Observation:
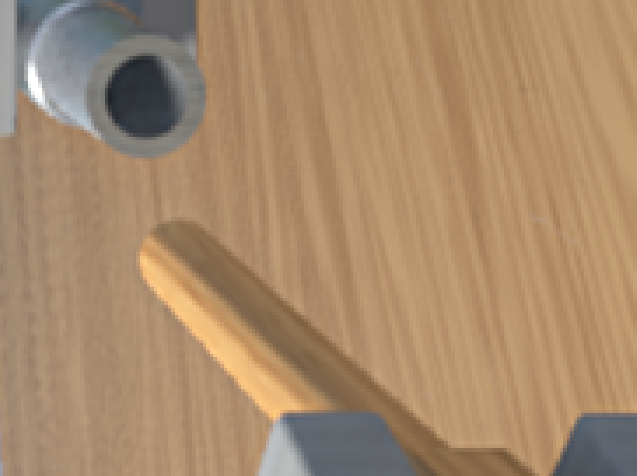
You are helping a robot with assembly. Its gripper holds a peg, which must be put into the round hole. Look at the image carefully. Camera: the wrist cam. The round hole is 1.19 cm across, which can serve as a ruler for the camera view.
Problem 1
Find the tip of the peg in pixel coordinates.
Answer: (178, 257)
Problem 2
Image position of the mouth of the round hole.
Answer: (146, 96)
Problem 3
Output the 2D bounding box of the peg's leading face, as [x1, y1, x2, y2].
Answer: [140, 219, 217, 296]
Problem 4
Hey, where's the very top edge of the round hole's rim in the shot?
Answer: (146, 54)
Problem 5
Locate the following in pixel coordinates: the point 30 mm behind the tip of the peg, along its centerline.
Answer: (290, 368)
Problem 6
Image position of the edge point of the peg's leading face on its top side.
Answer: (179, 218)
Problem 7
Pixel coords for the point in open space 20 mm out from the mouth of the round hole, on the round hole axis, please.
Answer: (214, 137)
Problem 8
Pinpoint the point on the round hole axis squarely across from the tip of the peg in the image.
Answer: (166, 108)
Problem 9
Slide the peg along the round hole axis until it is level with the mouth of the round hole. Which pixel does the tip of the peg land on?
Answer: (158, 239)
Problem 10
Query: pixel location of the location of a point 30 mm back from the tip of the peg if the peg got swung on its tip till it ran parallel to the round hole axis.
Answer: (299, 361)
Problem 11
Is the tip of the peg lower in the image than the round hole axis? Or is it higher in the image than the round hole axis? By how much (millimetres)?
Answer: lower, 20.0 mm
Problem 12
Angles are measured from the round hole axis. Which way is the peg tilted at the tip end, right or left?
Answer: Right
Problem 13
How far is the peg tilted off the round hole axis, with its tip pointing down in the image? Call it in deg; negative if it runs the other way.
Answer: -1
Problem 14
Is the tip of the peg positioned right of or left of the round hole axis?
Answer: right
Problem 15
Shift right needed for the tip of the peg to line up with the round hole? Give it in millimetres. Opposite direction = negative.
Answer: -1.6
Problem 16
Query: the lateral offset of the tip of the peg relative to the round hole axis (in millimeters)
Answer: 20.0 mm
